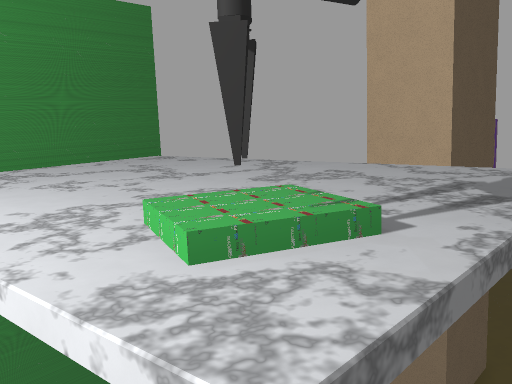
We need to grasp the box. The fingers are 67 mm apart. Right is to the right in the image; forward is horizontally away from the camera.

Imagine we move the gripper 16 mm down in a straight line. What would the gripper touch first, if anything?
Nothing
